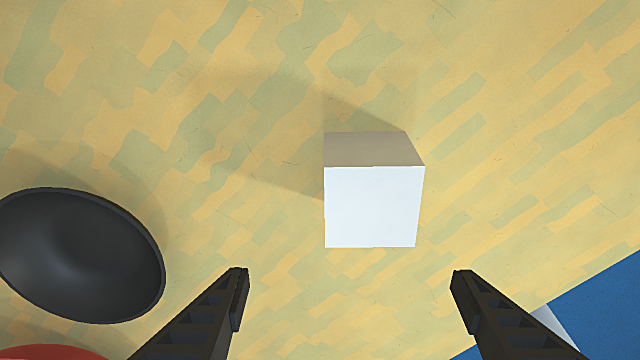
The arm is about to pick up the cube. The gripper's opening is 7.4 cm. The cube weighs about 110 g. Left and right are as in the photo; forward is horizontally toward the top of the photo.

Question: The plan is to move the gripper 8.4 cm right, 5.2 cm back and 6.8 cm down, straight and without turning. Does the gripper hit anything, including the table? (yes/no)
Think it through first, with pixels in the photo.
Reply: Path of the gripper's tip: [349, 277] to [479, 264]
Height above the table: 10.6 cm to 3.8 cm
Nothing is in the way.
Answer: no

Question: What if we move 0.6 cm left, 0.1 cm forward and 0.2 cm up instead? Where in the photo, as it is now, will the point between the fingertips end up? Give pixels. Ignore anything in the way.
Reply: [332, 279]

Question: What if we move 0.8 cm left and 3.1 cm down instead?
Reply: [326, 228]
